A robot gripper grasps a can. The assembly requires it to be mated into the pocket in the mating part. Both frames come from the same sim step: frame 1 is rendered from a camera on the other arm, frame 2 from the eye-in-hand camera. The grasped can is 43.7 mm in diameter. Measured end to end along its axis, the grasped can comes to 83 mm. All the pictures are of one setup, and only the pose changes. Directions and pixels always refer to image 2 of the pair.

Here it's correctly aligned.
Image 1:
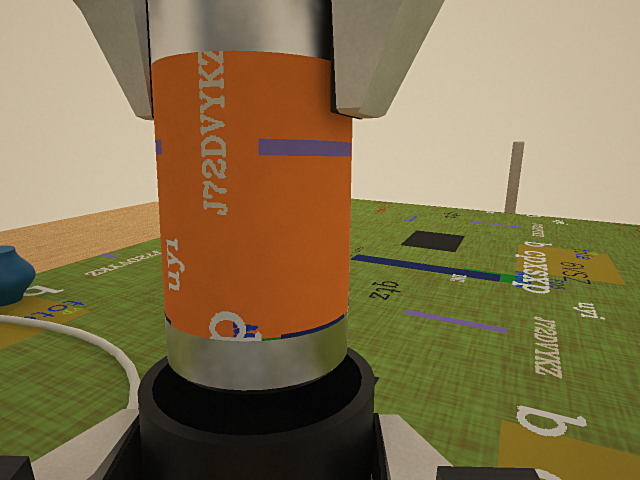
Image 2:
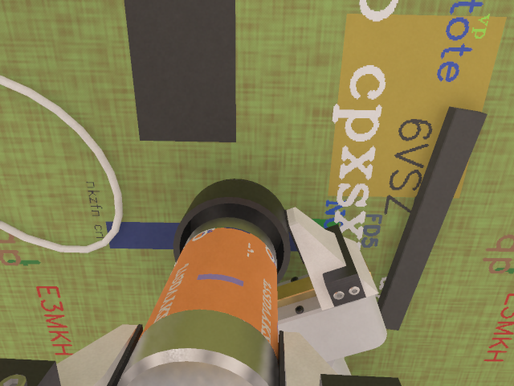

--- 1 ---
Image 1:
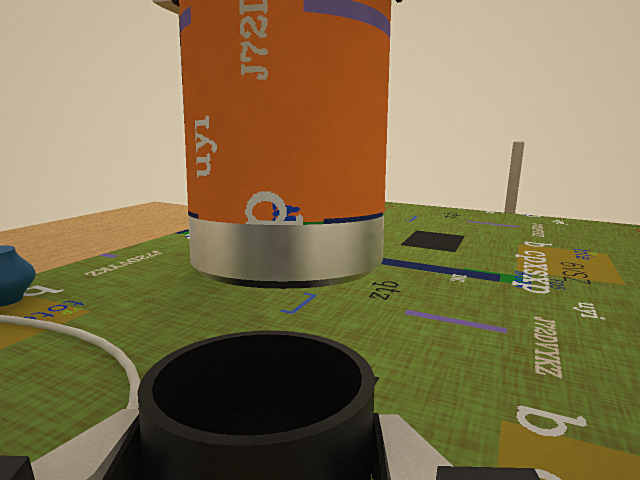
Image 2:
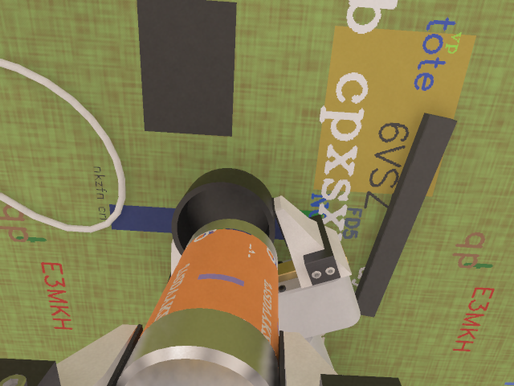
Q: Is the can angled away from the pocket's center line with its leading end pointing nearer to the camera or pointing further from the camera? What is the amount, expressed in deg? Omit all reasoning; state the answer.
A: 0 deg
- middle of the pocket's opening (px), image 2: (223, 231)
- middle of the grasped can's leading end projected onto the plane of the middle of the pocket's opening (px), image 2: (237, 233)
